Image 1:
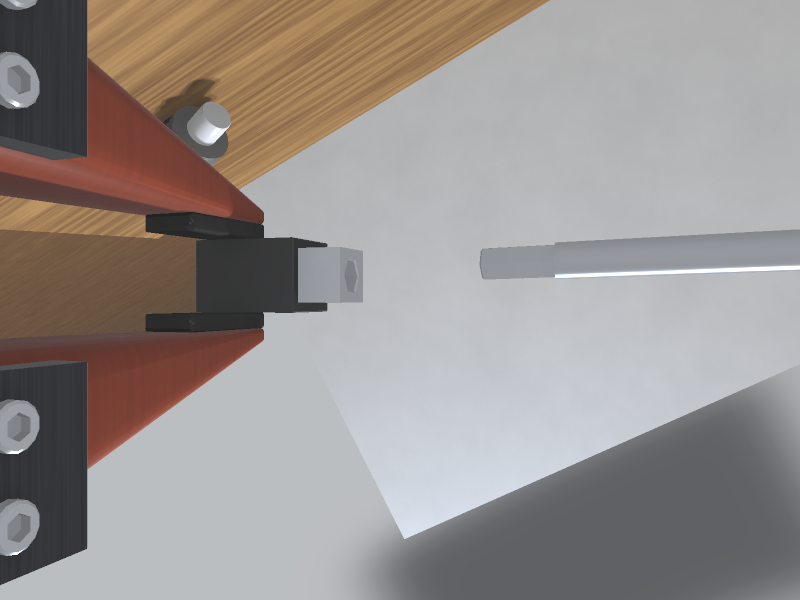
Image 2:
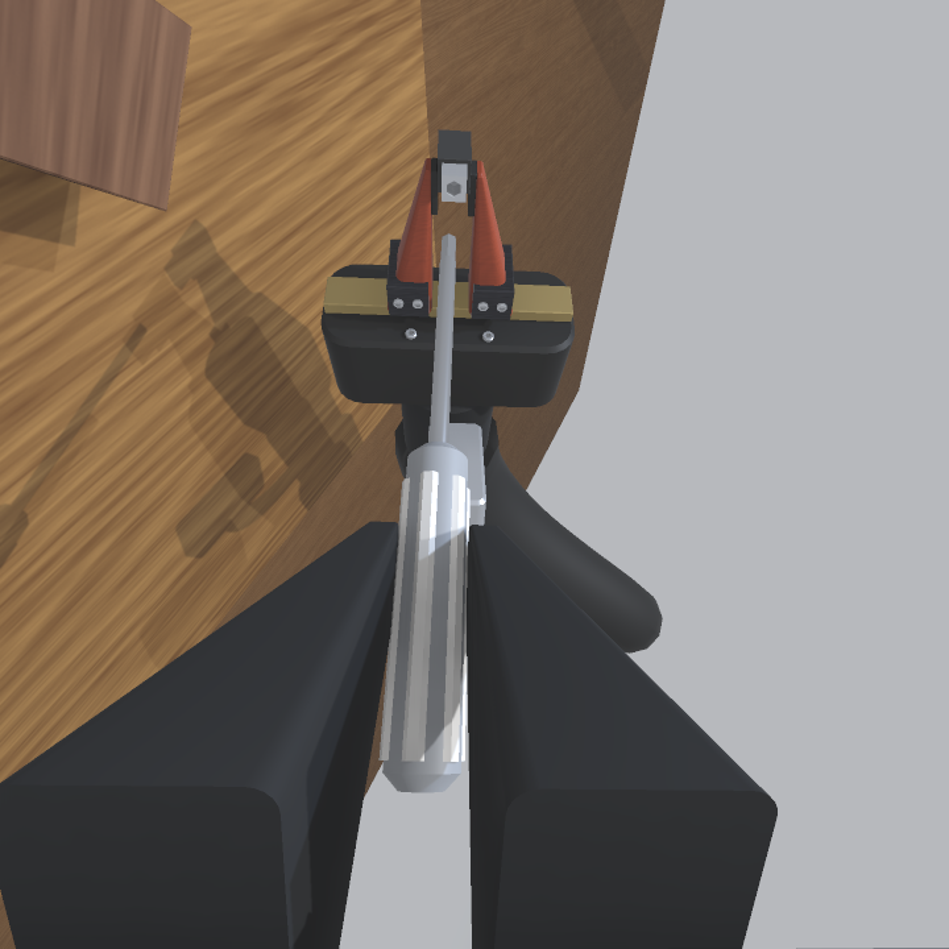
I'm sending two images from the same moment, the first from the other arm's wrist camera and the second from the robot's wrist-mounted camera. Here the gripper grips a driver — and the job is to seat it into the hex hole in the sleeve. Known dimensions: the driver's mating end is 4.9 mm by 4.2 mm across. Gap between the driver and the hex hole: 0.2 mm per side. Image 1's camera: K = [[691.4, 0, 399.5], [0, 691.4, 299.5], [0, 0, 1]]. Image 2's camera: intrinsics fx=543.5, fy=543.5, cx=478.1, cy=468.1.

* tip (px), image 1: (483, 263)
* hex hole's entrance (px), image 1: (351, 275)
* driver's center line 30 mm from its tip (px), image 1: (721, 253)
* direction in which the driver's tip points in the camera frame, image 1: [-0.93, 0.02, 0.37]
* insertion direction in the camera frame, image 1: [-0.94, 0.00, 0.33]
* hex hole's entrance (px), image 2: (453, 189)
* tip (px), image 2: (449, 239)
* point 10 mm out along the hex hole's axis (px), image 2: (453, 208)
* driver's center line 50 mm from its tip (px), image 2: (442, 366)
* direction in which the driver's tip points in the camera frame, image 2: [0.01, -0.89, 0.46]
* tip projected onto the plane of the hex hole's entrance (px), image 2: (449, 198)
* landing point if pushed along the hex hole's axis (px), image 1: (343, 266)
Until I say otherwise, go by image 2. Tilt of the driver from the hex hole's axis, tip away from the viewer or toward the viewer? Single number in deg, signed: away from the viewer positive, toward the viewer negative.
-3
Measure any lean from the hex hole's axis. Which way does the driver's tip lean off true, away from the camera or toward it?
Toward
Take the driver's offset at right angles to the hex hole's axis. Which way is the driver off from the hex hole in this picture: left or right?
left
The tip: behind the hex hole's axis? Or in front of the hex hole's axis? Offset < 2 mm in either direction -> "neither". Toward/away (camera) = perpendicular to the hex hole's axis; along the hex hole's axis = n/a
behind
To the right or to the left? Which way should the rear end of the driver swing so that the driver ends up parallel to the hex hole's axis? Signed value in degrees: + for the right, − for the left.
+1
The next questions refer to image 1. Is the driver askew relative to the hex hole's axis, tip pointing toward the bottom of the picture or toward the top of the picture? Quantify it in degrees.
down, 1 deg
